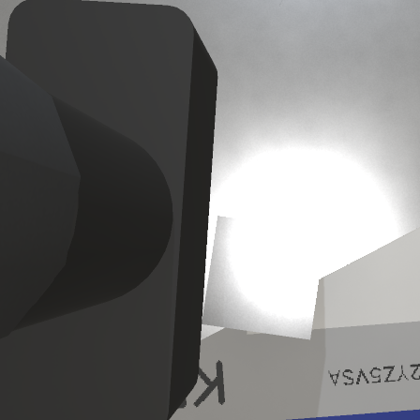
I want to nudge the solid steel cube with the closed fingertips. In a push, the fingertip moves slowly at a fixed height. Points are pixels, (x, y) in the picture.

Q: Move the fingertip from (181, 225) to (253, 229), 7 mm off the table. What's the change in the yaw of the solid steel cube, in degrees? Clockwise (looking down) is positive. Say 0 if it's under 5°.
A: 20
